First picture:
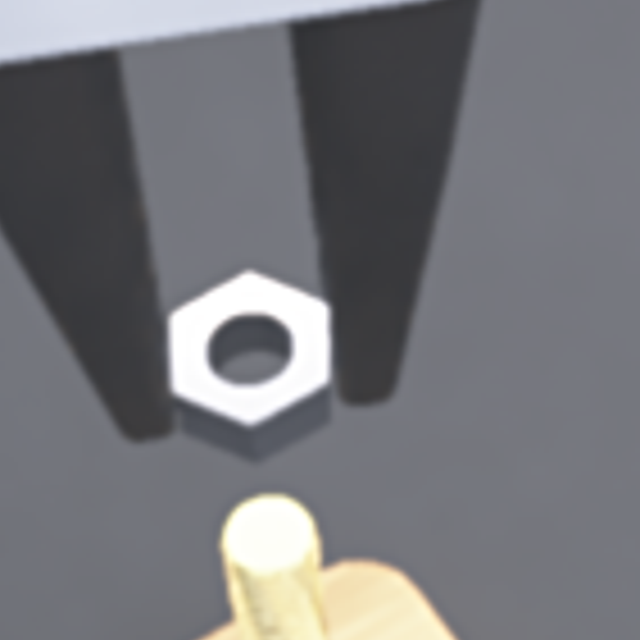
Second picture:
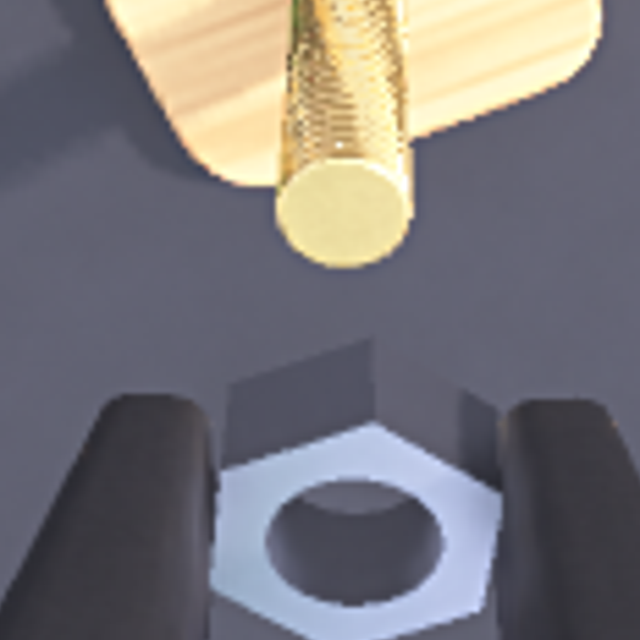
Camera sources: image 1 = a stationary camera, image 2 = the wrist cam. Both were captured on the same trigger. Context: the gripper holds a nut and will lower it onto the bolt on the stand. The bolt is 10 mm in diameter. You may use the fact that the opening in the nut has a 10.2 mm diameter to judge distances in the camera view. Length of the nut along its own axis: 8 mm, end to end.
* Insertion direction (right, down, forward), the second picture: [0.00, -0.37, 0.93]
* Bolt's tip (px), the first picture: (268, 534)
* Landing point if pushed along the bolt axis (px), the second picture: (357, 209)
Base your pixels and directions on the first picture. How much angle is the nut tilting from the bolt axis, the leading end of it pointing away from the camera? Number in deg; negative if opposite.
0.0
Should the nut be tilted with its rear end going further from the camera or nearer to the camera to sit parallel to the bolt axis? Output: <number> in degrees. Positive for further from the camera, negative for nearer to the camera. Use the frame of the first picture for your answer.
0.0
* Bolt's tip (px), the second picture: (343, 215)
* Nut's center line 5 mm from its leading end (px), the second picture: (354, 505)
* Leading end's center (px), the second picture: (355, 452)
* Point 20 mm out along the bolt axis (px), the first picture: (253, 437)
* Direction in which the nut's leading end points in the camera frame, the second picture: [0.00, -0.37, 0.93]
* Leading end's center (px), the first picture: (256, 392)
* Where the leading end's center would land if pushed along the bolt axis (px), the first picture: (276, 529)
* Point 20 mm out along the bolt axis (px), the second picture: (340, 383)
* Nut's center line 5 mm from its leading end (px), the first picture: (252, 366)
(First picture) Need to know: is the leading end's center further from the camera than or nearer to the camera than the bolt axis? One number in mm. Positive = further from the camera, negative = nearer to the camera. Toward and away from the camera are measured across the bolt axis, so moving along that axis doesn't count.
+1
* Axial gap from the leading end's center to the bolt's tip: 28 mm
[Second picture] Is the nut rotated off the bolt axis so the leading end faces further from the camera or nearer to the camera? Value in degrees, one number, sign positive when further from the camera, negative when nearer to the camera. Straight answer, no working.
0.0
